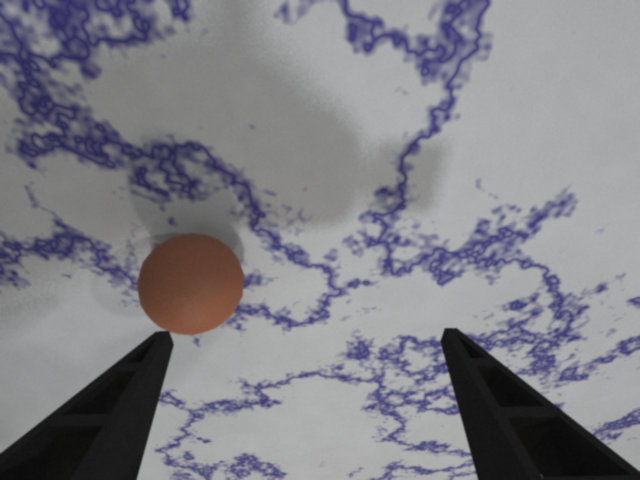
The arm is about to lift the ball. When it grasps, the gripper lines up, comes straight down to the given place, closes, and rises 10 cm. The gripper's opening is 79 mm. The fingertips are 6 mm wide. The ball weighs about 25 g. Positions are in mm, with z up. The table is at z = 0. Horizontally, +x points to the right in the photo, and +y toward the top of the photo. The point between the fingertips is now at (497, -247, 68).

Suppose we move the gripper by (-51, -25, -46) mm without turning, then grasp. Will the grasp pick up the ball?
Yes.

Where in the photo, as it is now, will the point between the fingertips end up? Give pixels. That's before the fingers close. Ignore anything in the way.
(193, 291)

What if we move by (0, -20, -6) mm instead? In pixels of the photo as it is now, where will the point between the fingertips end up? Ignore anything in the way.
(309, 359)

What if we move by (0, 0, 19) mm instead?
(308, 398)

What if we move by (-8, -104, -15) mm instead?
(296, 448)

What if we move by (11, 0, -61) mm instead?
(333, 222)
